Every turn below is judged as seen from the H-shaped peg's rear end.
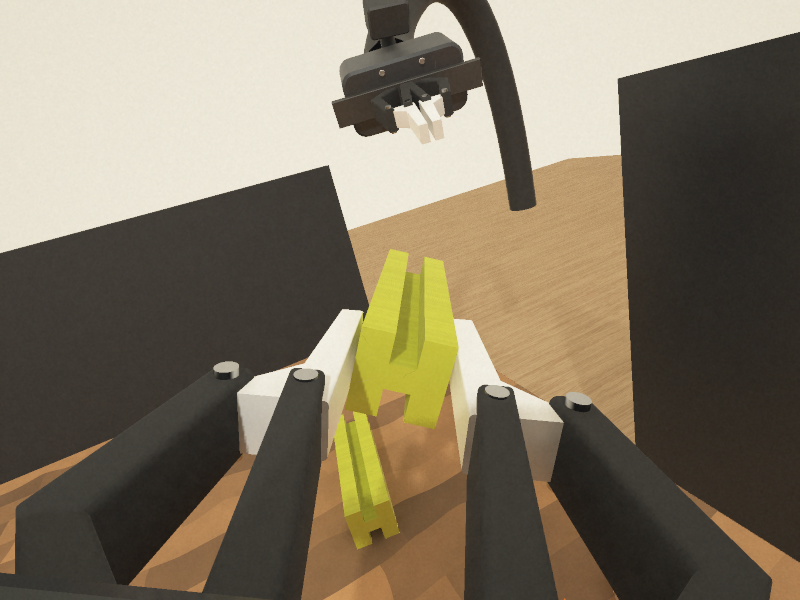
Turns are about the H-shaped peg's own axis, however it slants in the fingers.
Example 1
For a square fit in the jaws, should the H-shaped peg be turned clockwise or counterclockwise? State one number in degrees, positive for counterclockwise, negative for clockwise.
8
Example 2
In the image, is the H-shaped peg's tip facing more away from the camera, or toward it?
Away
